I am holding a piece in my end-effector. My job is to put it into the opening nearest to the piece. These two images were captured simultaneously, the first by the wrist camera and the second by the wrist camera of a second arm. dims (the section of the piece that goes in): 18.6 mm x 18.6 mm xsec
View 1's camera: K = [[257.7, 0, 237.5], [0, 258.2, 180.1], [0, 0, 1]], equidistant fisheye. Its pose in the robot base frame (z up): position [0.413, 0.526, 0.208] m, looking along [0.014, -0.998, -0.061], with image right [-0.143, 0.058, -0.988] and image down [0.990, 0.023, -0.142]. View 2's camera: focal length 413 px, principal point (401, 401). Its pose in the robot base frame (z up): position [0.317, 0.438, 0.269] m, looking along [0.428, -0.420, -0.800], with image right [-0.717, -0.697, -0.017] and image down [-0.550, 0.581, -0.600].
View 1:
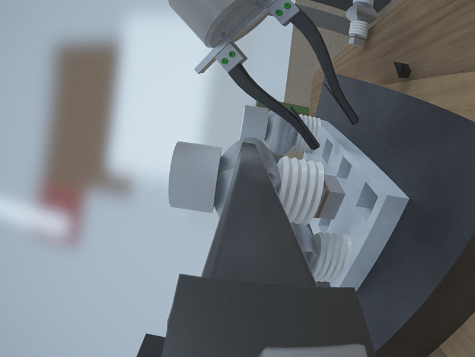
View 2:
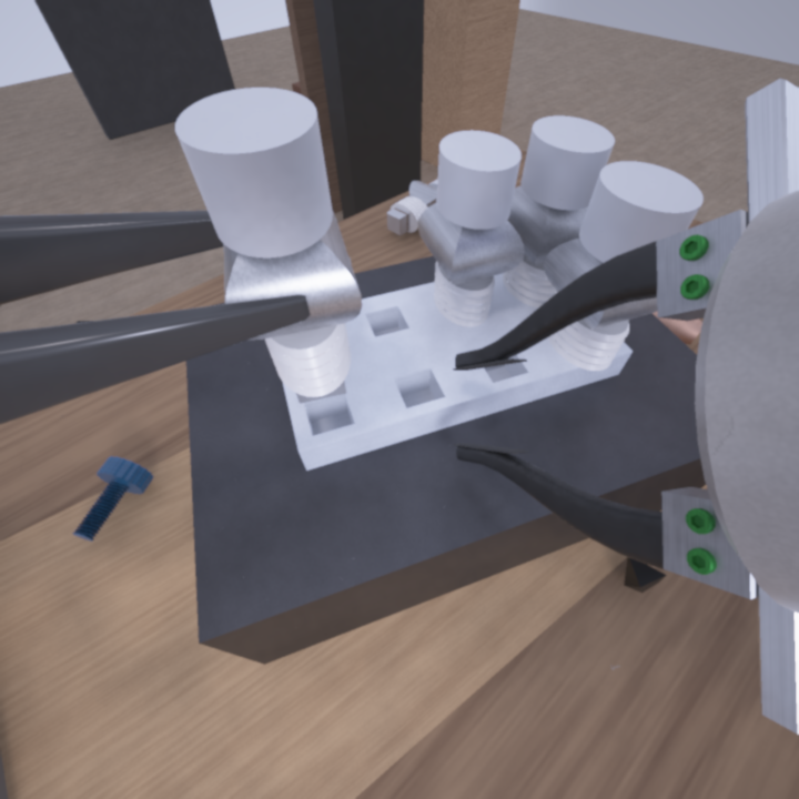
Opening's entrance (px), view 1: (366, 201)
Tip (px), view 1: (335, 197)
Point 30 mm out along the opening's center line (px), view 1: (323, 196)
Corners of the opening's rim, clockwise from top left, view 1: (365, 181), (378, 196), (366, 223), (355, 206)
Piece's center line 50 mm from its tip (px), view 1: (253, 186)
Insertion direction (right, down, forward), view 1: [0.99, 0.14, 0.06]
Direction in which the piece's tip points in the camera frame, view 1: [0.99, 0.14, 0.06]
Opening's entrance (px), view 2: (328, 413)
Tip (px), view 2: (320, 381)
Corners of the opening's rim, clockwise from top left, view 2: (303, 402), (344, 391), (354, 423), (312, 436)
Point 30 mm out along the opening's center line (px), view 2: (316, 368)
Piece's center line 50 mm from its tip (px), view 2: (291, 278)
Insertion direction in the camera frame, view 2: [0.02, 0.60, 0.80]
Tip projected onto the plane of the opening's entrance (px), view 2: (328, 413)
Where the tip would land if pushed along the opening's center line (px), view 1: (366, 201)
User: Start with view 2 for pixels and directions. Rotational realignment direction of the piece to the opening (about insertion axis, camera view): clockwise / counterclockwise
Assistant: counterclockwise
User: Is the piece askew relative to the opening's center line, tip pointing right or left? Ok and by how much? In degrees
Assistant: 0°
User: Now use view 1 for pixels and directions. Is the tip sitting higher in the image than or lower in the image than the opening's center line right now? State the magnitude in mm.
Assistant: 0.0 mm
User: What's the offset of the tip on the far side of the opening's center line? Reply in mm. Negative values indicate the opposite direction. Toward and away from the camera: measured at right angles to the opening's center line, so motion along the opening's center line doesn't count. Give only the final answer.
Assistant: 0.0
